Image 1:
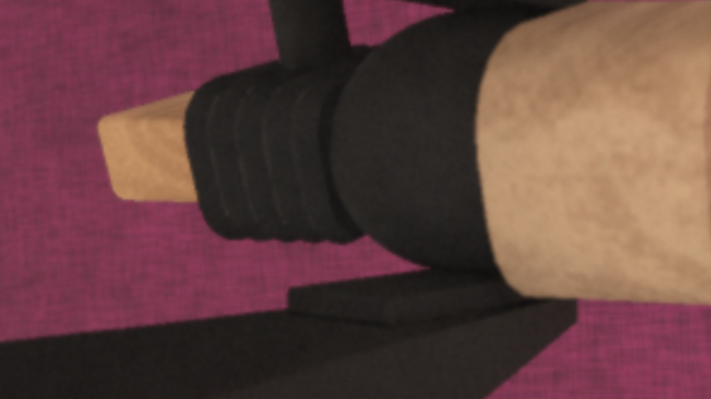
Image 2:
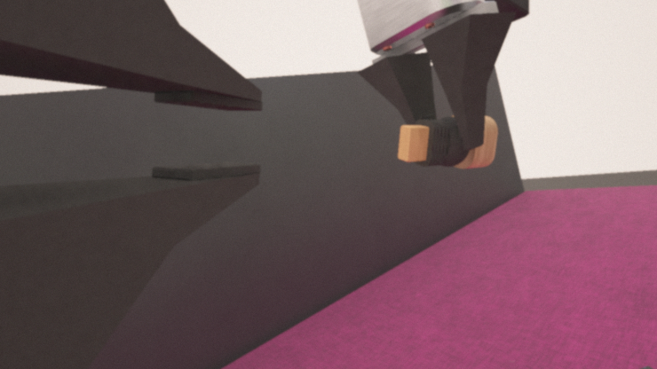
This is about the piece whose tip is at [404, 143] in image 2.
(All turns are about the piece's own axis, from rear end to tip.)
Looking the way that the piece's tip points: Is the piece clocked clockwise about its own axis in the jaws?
no
